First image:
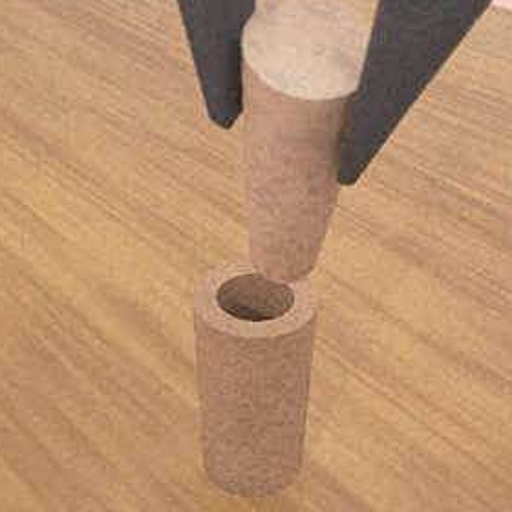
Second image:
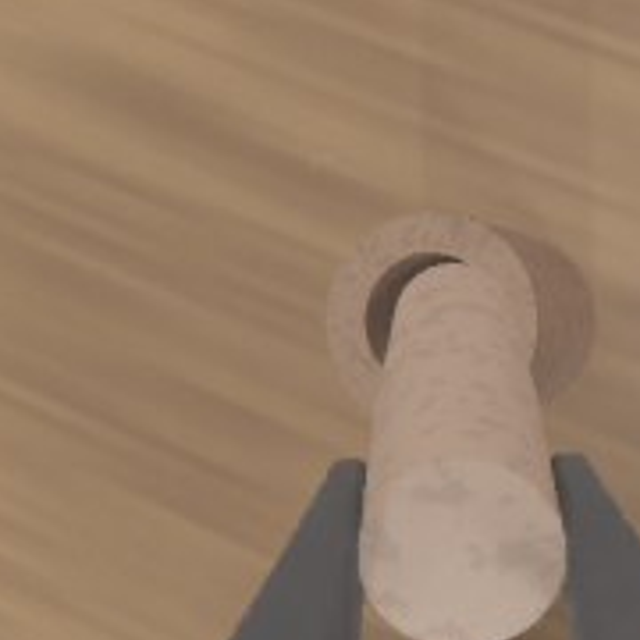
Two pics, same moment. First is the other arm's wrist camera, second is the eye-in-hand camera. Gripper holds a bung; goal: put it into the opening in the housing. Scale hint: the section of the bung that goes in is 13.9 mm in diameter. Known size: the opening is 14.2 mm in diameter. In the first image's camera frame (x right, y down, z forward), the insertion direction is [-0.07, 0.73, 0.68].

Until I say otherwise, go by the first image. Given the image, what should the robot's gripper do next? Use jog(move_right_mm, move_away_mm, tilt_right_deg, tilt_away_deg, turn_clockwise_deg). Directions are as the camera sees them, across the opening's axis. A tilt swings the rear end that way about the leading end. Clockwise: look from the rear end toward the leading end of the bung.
jog(-4.6, 1.9, -2, 26, 0)
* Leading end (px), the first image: (283, 253)
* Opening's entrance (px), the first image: (255, 296)
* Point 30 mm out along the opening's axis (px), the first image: (257, 137)
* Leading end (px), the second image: (454, 319)
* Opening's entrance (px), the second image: (430, 320)
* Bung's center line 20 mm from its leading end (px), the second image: (457, 409)
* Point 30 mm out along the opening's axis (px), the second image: (350, 321)
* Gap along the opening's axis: 10.9 mm
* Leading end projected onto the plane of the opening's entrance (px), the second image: (476, 319)
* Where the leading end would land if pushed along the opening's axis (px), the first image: (280, 304)

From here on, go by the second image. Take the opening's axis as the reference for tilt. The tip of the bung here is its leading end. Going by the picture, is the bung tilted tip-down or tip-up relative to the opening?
tip-up

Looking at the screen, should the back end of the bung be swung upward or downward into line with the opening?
upward
